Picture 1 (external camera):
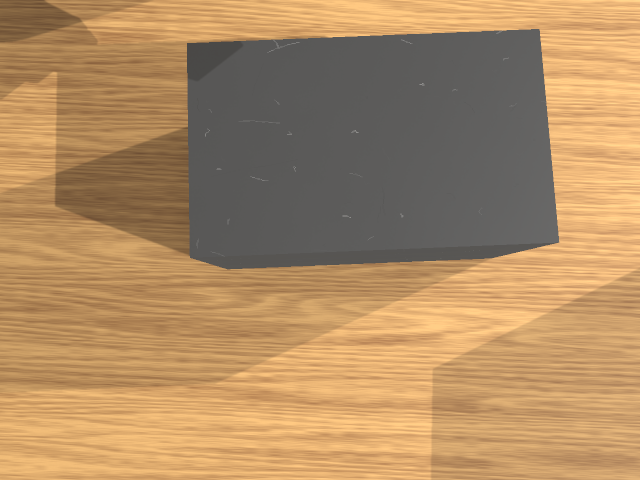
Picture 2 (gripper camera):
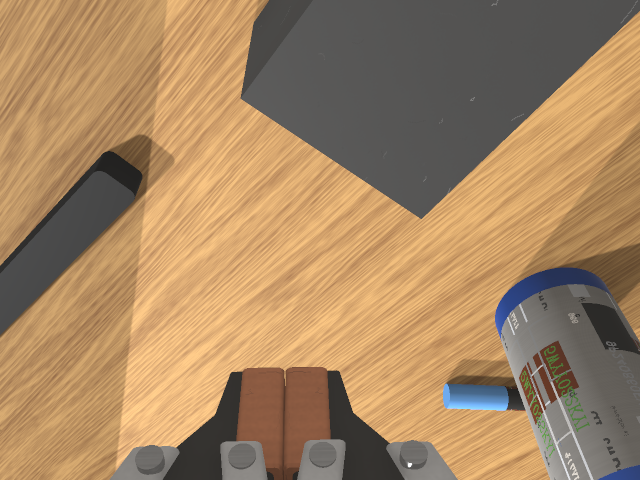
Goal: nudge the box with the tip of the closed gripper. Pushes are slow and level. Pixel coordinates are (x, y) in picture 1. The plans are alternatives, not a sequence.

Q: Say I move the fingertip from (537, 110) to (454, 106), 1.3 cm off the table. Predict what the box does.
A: It slides, and turns counterclockwise by about 15° (seen from above).

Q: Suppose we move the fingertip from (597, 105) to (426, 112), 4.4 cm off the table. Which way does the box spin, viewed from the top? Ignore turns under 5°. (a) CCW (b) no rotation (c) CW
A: a

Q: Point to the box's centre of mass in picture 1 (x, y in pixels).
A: (361, 166)
